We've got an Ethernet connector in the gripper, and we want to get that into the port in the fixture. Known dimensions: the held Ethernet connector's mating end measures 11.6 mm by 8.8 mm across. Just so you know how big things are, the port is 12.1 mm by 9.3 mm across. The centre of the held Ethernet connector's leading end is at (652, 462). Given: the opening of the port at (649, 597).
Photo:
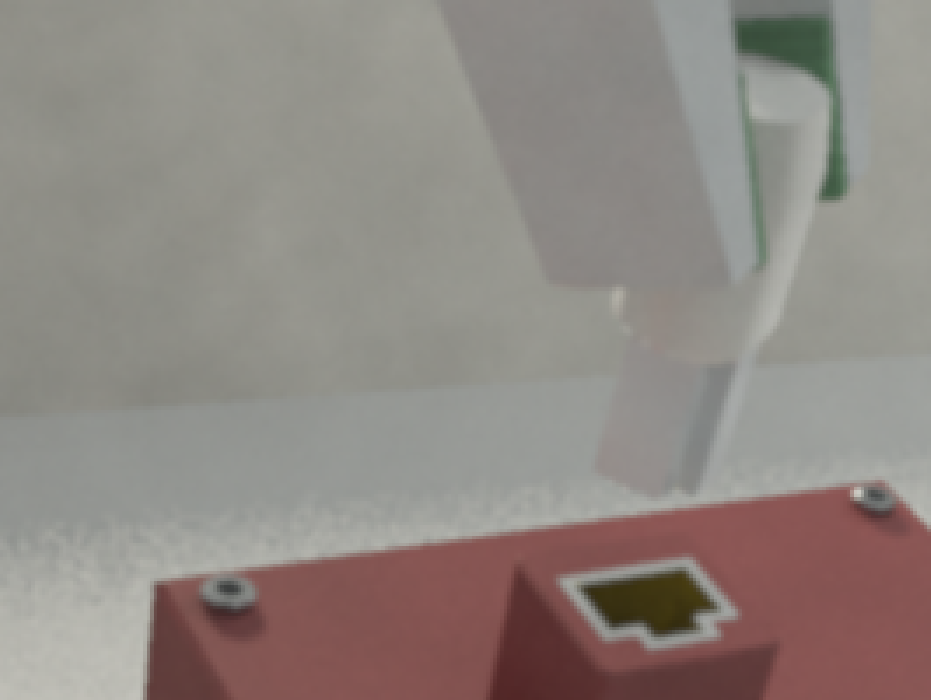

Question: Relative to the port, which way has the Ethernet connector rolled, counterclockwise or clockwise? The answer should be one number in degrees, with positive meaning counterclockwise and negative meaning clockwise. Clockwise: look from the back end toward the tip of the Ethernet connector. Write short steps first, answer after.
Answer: Across its tip, its midline runs from (609, 442) to (696, 483)
Matched to the port, that would run from (629, 435) to (676, 491)
So it's rolled about 35° counterclockwise
Answer: 35
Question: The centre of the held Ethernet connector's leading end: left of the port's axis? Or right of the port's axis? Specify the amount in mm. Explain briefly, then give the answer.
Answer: Tip at (652, 462), port at (649, 597)
Gap along the axis ≈ 12.0 mm
Pushed straight in, it lands at (626, 570)
Its miss has a component of 28.7 px left
Scale that way ≈ 10.9 px/mm
Offset = 28.7 / 10.9 = 2.6 mm
Answer: left, 2.6 mm
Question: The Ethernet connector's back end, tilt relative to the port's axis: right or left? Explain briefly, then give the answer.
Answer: Tip at (652, 462)
30 mm back along its center line: (740, 159)
If it were straight, that would be at (728, 155)
The difference has a component of 12.8 px right
At about 12.36 px/mm, that's 12.8 / 12.36 = 1.0 mm
Its back end leans asin(1.0 / 30) = 2° that way, so its tip points left
Answer: right
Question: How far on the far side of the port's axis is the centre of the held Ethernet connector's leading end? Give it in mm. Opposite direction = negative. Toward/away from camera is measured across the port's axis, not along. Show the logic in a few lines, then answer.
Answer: Tip at (652, 462), port at (649, 597)
Gap along the axis ≈ 12.0 mm
Pushed straight in, it lands at (626, 570)
Its miss has a component of 21.3 px farther from the camera
Scale that way ≈ 6.15 px/mm
Offset = 21.3 / 6.15 = 3.5 mm
Answer: 3.5
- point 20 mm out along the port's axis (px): (696, 412)
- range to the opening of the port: 18.8 cm
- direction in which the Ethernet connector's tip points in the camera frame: [-0.28, 0.78, 0.56]
